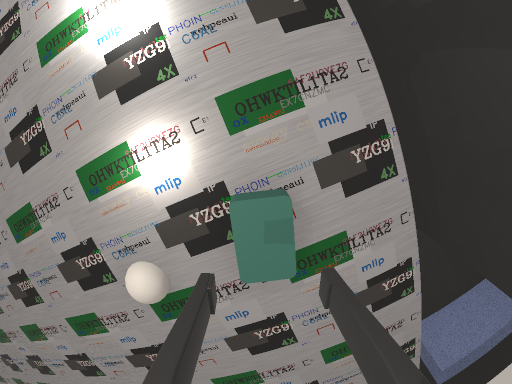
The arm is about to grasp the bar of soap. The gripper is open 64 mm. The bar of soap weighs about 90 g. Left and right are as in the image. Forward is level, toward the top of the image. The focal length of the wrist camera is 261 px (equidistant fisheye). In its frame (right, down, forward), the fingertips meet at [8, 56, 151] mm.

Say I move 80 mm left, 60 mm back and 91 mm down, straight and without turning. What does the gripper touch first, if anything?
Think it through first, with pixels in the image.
Path of the gripper's tip: [268, 285] to [182, 281]
Height above the table: 105 mm to 14 mm
After 125 mm, a finger hits the dome at [151, 287].
Answer: The dome

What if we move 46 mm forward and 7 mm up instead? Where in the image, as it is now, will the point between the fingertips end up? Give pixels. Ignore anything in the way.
[271, 218]

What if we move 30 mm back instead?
[267, 321]
